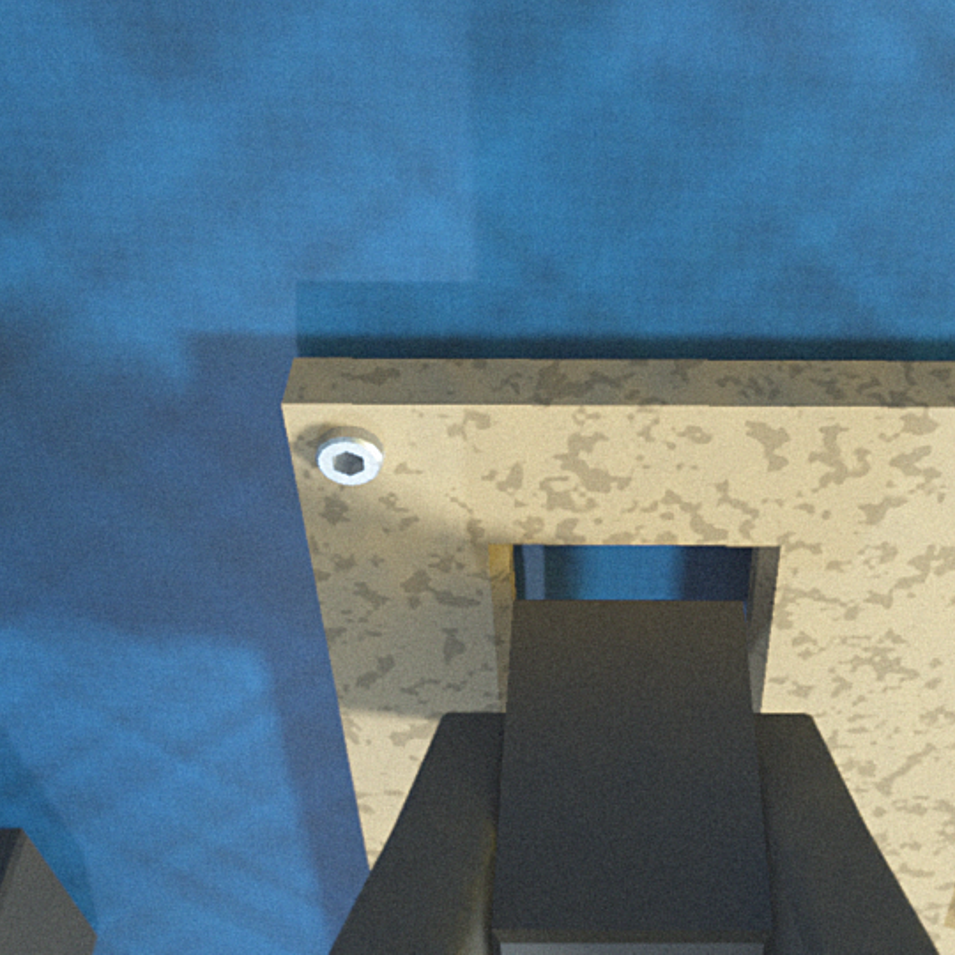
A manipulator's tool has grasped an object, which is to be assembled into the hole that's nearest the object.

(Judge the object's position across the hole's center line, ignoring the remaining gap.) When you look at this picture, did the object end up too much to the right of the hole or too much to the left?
left
